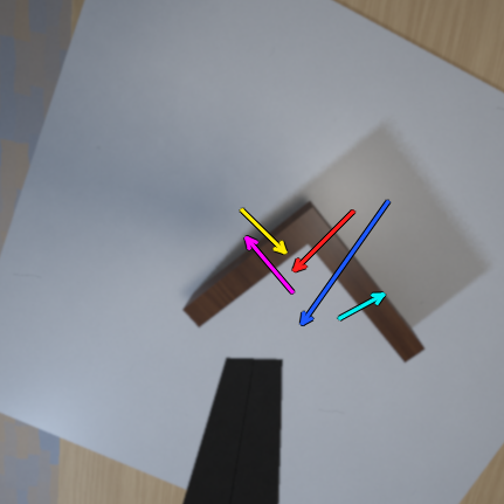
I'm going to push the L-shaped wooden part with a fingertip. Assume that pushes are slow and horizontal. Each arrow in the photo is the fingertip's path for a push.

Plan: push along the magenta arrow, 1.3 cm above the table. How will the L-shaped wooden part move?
It slides, and turns clockwise by about 15° (seen from above).
